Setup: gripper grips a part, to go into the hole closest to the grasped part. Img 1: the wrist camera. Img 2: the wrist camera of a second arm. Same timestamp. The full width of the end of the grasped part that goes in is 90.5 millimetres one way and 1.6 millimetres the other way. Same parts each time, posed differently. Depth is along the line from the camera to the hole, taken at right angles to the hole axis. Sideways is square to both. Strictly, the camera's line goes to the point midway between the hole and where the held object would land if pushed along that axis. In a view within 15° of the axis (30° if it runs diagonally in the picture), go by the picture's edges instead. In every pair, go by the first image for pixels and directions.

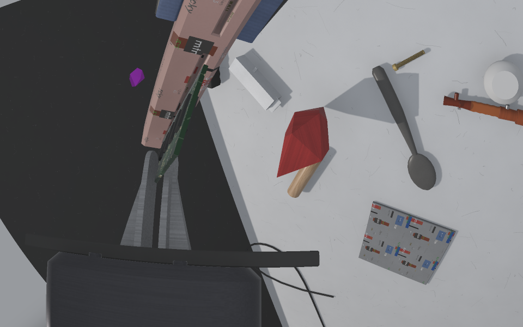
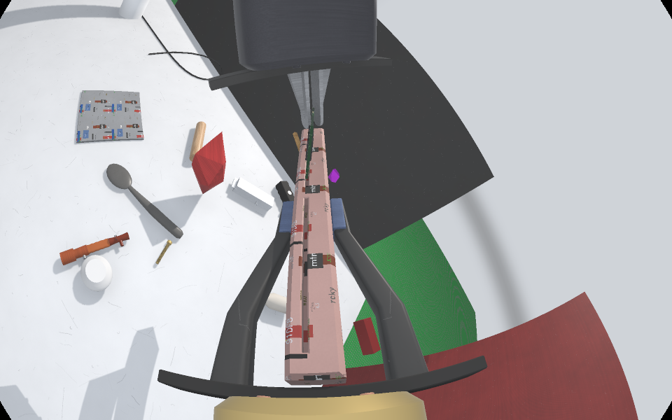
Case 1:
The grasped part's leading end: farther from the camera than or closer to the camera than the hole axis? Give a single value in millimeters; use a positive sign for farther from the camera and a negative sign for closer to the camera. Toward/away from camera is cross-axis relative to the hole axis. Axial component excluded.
-8
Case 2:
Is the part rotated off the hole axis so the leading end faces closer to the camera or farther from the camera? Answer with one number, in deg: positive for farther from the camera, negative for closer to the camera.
-4
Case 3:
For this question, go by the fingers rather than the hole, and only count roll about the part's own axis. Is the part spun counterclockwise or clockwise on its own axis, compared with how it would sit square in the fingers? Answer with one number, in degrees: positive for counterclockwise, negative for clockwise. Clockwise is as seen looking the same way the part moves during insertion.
-27
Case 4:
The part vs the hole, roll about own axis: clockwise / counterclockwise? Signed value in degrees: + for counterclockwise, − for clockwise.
-1
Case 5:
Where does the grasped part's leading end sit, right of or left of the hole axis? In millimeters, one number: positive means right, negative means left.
0
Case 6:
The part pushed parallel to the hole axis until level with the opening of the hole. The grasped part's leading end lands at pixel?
(180, 102)
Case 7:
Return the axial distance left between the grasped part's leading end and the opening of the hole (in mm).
6

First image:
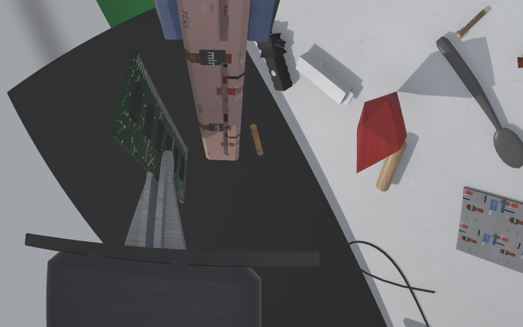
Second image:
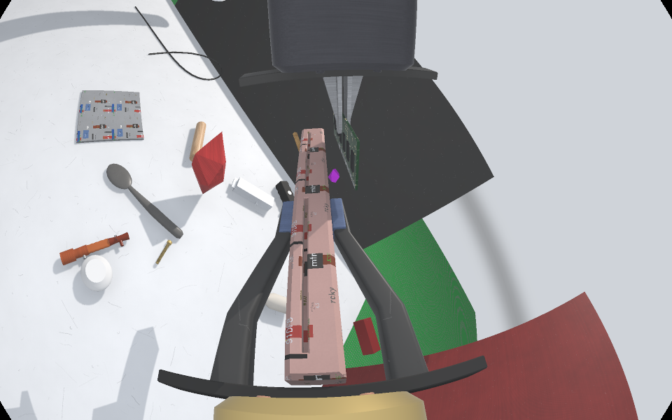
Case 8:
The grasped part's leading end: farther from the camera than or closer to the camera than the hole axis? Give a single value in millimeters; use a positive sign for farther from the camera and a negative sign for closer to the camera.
-6
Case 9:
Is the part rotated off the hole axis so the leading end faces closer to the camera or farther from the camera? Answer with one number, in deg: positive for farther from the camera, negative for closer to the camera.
0
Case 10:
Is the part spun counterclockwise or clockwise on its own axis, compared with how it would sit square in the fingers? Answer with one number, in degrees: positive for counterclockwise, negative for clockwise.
-1
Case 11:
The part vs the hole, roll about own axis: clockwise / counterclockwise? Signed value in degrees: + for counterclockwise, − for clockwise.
4
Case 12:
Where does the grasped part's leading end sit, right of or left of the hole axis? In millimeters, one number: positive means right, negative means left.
-29
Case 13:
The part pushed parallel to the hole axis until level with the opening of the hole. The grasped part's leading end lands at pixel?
(167, 109)
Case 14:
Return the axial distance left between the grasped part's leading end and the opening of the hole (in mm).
2

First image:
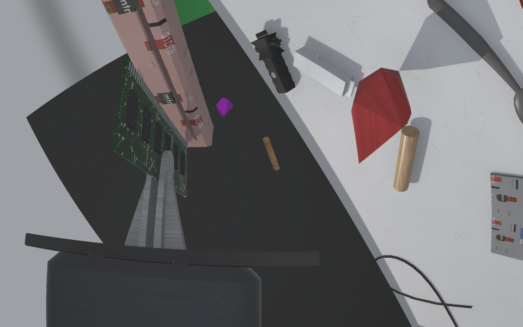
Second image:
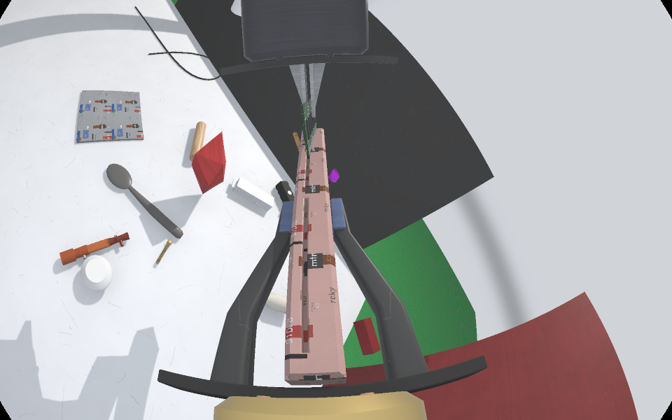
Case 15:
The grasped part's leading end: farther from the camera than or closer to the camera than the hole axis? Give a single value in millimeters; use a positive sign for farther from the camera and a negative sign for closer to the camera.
8
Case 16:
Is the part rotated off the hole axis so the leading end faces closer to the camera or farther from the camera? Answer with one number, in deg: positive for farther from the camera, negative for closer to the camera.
-9
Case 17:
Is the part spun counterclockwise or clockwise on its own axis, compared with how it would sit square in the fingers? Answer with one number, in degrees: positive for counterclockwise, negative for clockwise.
0
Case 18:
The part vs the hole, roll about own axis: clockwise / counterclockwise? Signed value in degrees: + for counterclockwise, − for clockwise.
-2
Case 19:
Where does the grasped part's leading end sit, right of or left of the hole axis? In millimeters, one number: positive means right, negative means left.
-1
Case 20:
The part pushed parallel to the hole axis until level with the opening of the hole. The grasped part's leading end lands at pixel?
(167, 97)
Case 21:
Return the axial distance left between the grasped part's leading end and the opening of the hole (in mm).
9

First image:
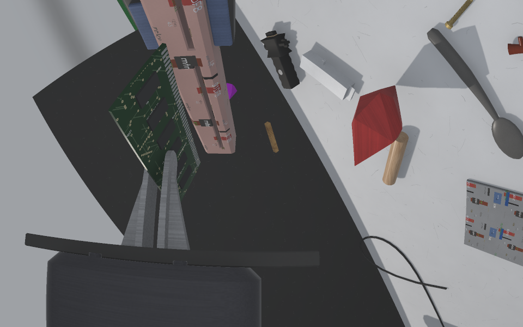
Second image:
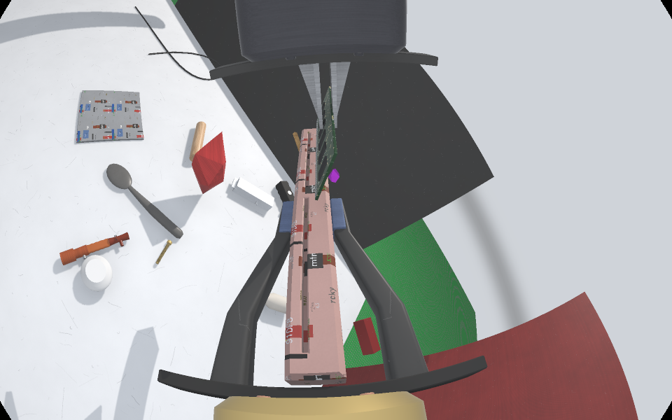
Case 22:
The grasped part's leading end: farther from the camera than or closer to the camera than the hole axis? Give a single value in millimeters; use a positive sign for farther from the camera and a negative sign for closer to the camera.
-23
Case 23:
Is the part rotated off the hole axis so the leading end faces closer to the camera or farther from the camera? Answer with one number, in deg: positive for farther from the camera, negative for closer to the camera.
4
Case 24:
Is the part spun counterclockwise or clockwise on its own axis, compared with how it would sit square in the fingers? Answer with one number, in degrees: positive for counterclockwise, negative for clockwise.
-2
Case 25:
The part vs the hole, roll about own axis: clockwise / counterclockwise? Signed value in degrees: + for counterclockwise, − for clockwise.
0
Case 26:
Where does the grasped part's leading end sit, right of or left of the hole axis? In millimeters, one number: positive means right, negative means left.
-14
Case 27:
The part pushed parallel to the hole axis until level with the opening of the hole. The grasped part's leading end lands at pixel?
(189, 92)
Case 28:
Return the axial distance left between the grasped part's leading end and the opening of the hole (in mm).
14
